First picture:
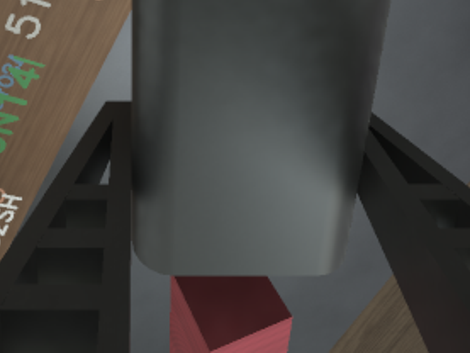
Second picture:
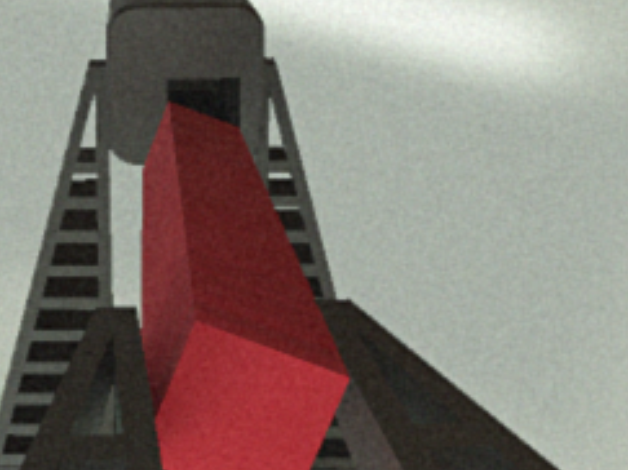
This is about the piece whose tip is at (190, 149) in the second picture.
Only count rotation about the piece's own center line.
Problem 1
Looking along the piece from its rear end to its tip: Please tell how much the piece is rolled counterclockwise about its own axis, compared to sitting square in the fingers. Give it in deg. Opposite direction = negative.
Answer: -21
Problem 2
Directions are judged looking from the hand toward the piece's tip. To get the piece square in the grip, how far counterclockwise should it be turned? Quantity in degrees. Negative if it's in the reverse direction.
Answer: +21
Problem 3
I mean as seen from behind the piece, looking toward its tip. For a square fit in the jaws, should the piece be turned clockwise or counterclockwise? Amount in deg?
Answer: 21 degrees counterclockwise
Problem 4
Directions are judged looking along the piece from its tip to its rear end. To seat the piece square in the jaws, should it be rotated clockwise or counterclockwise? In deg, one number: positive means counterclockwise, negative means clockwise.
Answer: -21
